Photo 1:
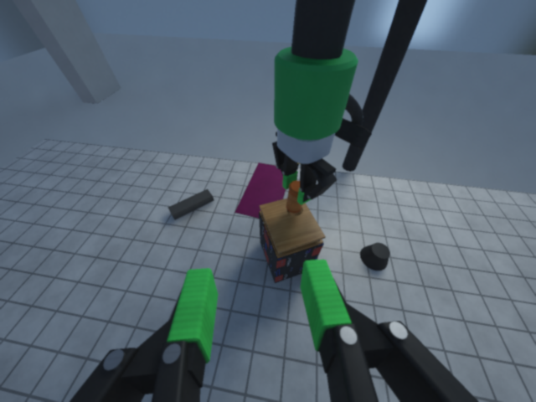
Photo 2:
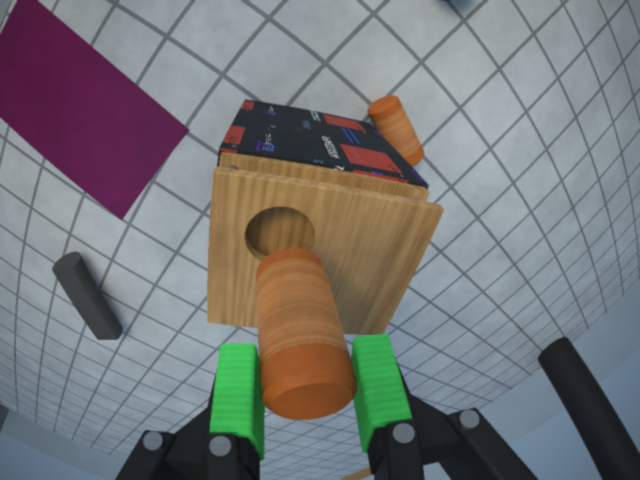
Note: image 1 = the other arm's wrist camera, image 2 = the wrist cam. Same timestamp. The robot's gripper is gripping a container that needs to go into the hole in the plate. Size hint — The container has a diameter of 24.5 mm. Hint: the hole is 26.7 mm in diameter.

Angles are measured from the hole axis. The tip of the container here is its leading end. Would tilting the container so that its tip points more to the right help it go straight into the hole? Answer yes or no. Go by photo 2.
yes
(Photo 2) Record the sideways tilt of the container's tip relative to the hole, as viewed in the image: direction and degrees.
Left, 3.0°
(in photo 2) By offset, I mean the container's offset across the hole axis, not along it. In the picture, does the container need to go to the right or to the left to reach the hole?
It needs to go to the left.
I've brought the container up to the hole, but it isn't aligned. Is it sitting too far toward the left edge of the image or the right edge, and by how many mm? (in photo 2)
The right edge, 3 mm
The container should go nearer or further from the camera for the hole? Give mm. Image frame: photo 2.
Nearer, 6 mm.
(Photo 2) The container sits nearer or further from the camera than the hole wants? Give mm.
Further, 6 mm.
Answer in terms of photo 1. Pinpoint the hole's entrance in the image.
(294, 209)
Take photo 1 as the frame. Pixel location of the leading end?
(293, 207)
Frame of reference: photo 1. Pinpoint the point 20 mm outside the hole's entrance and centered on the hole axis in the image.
(296, 201)
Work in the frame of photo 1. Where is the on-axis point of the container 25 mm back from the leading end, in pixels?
(295, 197)
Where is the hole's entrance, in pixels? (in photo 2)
(280, 237)
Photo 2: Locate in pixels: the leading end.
(290, 272)
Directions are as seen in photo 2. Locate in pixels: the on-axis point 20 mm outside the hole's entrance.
(281, 272)
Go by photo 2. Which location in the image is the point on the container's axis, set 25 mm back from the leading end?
(298, 326)
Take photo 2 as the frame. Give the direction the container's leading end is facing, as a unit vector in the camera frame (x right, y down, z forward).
[-0.17, -0.57, 0.81]
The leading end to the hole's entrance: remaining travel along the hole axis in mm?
13 mm
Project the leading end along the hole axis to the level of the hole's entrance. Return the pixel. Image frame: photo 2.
(288, 250)
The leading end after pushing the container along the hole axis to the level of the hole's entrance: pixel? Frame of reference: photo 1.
(292, 212)
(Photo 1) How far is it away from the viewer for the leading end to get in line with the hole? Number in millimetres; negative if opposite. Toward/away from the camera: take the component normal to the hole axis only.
6
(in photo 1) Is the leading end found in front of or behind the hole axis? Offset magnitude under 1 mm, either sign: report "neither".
in front
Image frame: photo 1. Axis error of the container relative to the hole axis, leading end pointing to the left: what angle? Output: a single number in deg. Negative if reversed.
1.6
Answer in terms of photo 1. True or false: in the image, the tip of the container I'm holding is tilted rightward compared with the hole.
False
